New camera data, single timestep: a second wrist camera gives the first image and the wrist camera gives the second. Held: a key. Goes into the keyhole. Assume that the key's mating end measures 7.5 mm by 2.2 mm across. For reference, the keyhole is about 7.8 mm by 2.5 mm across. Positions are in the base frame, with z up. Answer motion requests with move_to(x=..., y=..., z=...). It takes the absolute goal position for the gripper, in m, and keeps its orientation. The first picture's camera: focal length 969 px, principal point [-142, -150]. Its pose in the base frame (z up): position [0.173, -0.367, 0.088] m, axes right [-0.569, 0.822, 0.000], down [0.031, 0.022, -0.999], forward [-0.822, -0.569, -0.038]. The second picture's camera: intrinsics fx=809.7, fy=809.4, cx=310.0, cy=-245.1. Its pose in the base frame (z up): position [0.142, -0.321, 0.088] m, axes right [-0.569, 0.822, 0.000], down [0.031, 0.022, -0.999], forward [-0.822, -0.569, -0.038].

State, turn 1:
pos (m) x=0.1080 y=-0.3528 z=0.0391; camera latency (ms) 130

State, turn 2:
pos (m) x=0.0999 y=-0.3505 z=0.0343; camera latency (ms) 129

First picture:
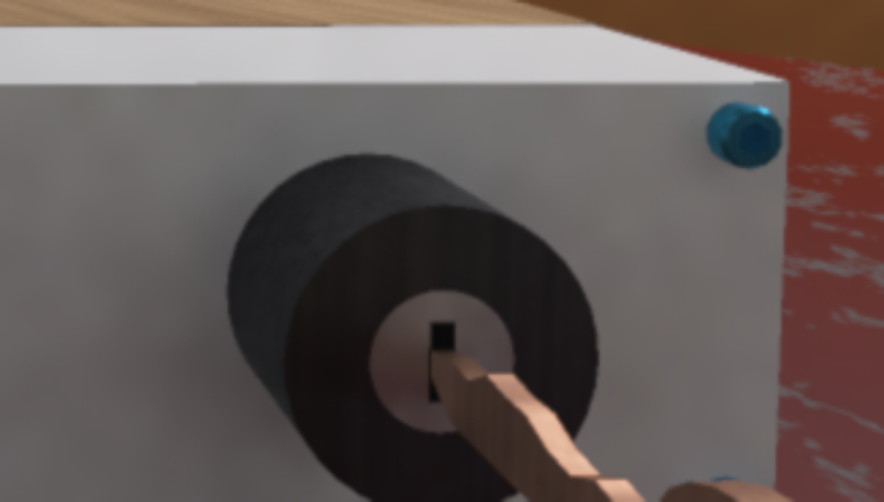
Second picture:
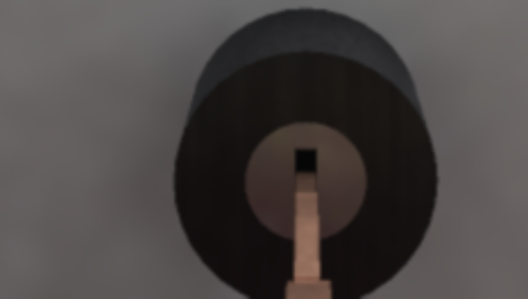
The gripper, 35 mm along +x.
move_to(x=0.1349, y=-0.3505, z=0.0343)
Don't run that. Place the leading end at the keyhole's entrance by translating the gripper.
move_to(x=0.0998, y=-0.3506, z=0.0343)
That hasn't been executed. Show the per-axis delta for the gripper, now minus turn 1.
x=-0.0081 y=0.0023 z=-0.0048
